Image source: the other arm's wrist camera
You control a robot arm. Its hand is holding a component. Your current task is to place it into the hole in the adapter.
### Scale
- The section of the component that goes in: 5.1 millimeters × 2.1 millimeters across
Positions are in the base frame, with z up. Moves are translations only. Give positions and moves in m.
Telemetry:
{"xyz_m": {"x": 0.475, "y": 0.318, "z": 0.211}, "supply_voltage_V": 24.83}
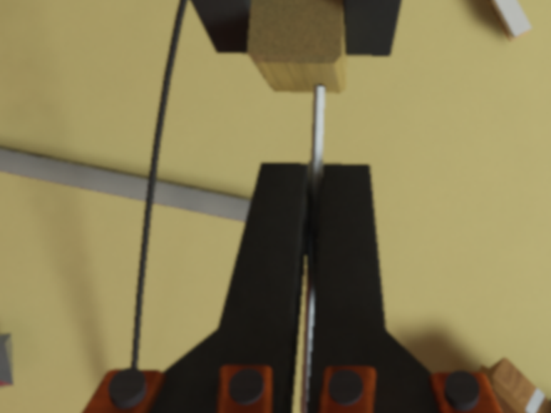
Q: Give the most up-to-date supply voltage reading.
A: 24.83 V
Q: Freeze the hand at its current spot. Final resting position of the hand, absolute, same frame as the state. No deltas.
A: {"x": 0.475, "y": 0.318, "z": 0.211}
